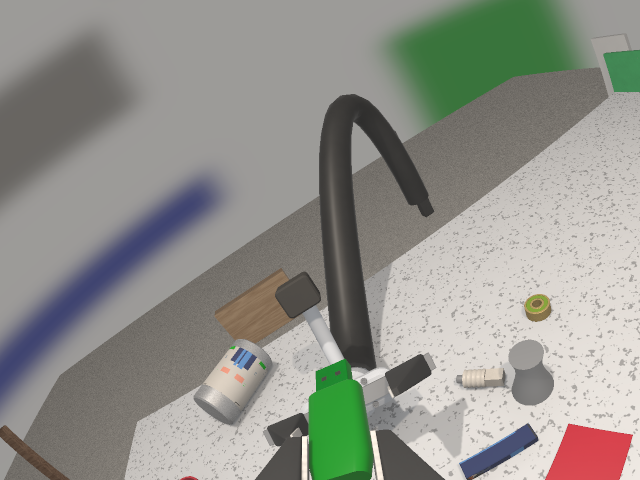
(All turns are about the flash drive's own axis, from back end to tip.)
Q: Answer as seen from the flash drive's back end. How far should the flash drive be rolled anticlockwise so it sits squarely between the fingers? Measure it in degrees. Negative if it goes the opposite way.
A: -25.4
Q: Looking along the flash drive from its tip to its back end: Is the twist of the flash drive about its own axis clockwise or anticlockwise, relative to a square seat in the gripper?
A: clockwise
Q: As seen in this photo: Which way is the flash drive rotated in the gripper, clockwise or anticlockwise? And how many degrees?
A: anticlockwise, 25.4°
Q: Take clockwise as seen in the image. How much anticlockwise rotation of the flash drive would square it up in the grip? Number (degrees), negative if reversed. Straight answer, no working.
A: -25.4
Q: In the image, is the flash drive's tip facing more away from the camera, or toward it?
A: away
